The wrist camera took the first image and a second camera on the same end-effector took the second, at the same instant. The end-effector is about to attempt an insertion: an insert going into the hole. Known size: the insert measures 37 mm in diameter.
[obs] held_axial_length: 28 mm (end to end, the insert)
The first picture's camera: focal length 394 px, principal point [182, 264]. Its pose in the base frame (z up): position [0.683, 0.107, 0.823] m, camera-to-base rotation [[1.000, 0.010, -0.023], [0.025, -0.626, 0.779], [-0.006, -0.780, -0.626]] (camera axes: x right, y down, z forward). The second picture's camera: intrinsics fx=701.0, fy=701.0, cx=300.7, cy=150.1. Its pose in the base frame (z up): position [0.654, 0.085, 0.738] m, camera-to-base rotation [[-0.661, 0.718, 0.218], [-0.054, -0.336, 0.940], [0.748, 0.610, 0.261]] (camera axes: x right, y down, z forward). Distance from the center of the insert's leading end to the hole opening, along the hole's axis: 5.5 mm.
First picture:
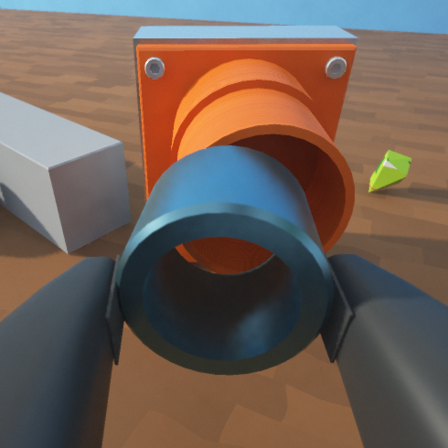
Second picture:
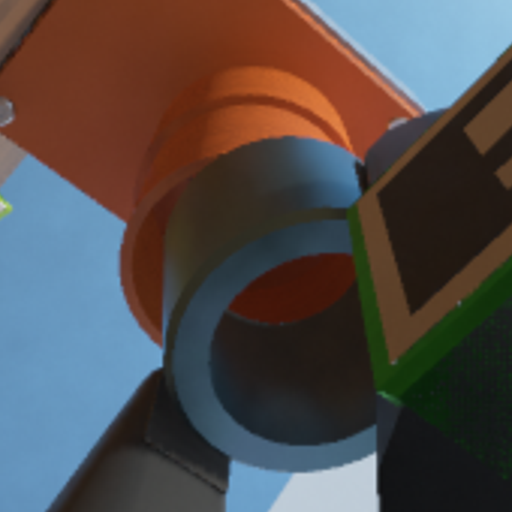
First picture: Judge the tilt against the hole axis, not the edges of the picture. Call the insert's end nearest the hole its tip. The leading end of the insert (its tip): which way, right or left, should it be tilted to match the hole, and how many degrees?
Left, 4°
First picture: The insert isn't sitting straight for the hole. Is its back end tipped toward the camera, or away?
Toward
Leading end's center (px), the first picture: [225, 226]
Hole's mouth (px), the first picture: [262, 213]
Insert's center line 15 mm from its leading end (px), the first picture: [222, 262]
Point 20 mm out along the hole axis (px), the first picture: [275, 266]
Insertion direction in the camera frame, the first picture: [0.02, -0.63, 0.78]
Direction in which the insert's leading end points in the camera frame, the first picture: [0.12, -0.55, 0.82]
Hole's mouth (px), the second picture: [247, 270]
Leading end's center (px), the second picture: [283, 248]
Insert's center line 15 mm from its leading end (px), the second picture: [301, 297]
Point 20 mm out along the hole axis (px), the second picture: [245, 342]
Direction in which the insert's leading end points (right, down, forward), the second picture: [-0.18, -0.31, 0.93]
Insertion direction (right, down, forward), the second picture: [-0.05, -0.34, 0.94]
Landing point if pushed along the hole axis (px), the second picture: [282, 232]
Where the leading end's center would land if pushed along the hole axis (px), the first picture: [224, 213]
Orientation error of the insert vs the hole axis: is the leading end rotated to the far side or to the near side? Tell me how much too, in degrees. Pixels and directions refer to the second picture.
1 deg to the far side
